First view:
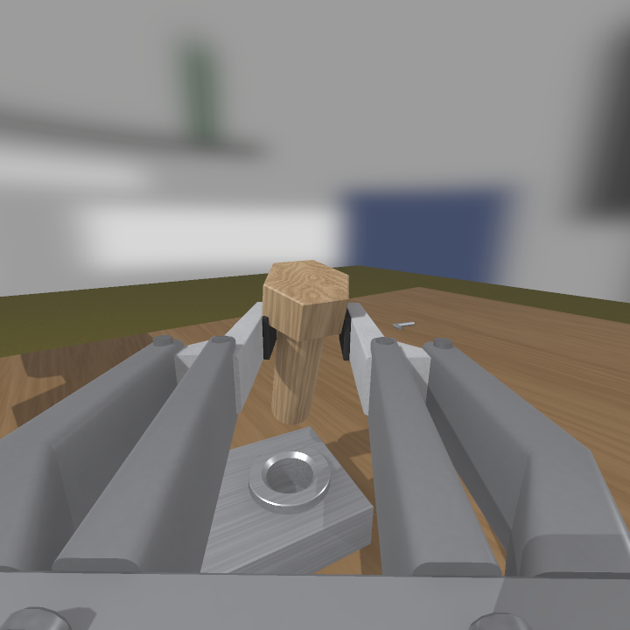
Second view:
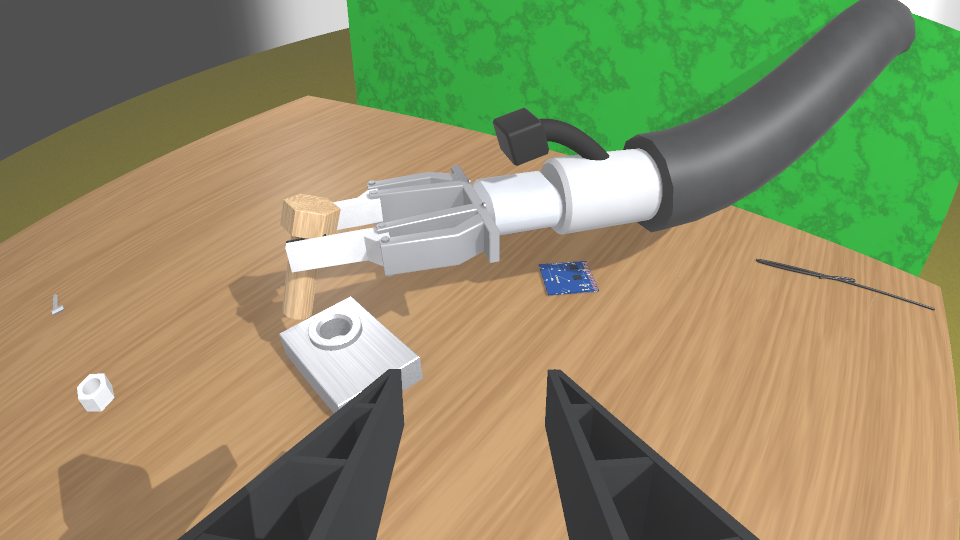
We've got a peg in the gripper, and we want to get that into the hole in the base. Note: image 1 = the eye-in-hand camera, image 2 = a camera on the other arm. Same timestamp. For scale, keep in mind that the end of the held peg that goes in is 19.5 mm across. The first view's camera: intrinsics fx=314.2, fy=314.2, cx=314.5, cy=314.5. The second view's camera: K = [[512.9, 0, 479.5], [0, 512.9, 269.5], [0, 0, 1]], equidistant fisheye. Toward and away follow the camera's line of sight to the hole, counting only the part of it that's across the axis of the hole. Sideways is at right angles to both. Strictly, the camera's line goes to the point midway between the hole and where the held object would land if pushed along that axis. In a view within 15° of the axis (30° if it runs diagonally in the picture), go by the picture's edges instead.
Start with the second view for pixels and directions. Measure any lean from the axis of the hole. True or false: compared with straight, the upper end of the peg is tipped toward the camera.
False

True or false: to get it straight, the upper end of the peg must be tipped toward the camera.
True

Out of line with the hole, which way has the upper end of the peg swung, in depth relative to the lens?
Away from the lens

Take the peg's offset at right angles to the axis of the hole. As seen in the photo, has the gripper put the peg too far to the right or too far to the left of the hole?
It has put it too far to the left.

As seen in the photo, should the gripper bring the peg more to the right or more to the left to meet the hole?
It should bring it more to the right.

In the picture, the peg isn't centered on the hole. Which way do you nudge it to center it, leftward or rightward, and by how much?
Rightward, 20.9 mm

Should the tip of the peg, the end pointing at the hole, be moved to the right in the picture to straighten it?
Yes

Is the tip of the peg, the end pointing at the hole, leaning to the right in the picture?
No

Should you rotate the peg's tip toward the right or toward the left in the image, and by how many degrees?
Toward the right, 20.4°
